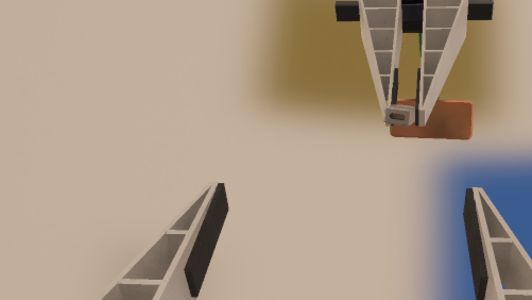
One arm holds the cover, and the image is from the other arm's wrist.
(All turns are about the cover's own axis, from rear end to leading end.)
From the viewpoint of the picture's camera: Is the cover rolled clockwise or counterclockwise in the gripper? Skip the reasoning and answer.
clockwise
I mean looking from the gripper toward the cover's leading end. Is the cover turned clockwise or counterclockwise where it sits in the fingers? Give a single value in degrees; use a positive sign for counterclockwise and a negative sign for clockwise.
7
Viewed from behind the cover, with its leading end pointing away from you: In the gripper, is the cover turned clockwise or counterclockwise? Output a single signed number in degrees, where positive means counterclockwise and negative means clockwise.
7
